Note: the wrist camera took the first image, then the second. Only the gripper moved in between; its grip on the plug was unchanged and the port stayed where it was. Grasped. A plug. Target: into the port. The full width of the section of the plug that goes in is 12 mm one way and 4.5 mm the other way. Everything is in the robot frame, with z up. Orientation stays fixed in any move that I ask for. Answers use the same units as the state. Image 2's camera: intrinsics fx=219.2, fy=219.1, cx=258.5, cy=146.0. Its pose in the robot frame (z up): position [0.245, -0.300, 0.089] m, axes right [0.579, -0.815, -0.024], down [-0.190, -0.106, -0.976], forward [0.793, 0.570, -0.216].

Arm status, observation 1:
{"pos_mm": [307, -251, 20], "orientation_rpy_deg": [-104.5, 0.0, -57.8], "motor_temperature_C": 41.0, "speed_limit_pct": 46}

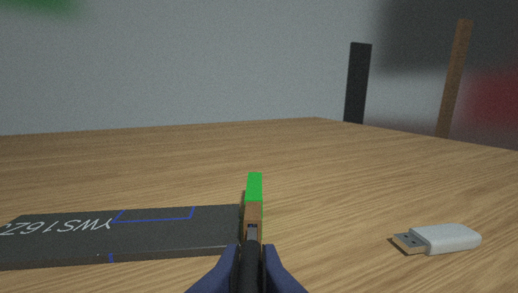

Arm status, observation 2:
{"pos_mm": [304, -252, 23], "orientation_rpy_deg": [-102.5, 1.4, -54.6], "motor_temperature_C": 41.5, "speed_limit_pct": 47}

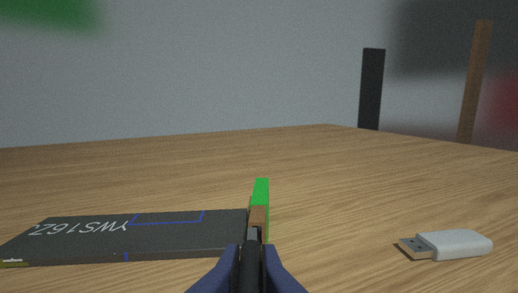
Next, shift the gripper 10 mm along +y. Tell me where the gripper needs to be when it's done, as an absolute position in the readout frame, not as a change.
[304, -242, 23]
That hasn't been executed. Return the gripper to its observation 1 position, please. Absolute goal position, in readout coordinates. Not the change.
[307, -251, 20]
